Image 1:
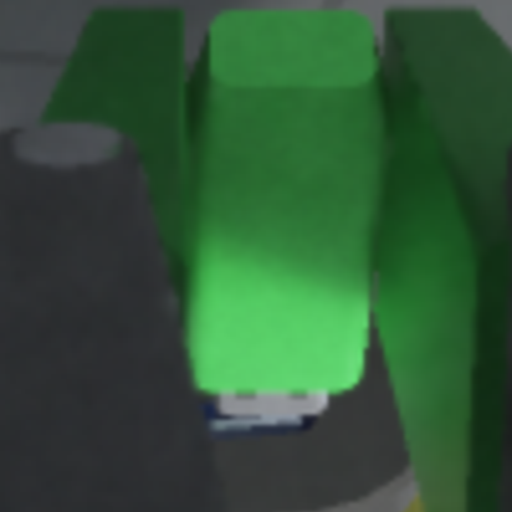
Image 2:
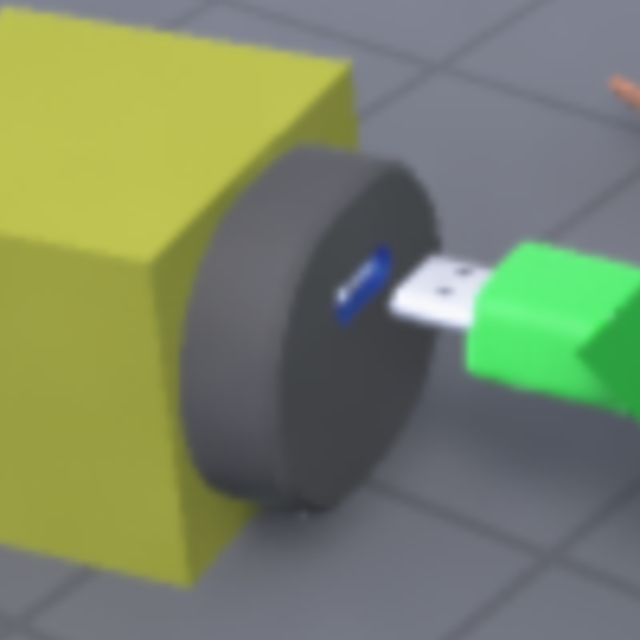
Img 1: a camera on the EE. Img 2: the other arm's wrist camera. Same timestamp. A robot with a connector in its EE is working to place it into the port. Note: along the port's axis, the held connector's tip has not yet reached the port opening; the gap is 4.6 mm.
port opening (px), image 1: (257, 416)
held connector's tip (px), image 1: (269, 400)
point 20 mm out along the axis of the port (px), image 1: (283, 287)
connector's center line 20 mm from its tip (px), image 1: (280, 242)
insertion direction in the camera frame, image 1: [-0.07, 0.50, 0.86]
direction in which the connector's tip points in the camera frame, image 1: [-0.01, 0.57, 0.82]
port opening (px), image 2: (363, 284)
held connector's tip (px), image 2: (412, 286)
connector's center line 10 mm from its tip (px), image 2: (533, 316)
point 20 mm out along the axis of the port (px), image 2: (598, 329)
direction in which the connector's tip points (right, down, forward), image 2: [-0.92, -0.18, 0.35]
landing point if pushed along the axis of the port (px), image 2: (360, 276)
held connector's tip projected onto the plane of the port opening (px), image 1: (264, 427)
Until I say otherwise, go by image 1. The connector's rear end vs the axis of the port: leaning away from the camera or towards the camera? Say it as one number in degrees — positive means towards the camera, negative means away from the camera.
-4
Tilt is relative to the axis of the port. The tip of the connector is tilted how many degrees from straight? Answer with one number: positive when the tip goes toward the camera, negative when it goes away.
+4°
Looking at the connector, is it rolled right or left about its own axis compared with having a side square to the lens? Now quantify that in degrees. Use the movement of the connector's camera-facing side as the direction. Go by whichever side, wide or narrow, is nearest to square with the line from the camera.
5° right
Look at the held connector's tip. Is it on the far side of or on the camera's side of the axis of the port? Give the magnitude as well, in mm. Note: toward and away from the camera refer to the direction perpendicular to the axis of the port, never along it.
0.8 mm to the camera's side
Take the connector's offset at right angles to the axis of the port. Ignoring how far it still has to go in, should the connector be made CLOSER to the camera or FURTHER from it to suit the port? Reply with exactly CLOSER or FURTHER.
FURTHER
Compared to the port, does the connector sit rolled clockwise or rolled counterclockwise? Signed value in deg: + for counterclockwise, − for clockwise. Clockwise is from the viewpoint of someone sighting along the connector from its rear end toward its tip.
-7
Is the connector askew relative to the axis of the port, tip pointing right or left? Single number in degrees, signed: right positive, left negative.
4
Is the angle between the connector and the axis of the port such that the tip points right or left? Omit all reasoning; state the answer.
right
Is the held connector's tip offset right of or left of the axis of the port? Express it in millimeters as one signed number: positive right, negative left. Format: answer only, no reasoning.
0.7
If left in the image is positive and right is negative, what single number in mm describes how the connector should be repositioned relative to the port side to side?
+0.7 mm
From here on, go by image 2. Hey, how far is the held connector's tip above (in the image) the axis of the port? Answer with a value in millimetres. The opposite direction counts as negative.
0.6
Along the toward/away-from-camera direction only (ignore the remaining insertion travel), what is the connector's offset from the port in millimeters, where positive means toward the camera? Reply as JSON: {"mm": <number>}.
{"mm": 0.9}
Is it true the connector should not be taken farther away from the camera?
No
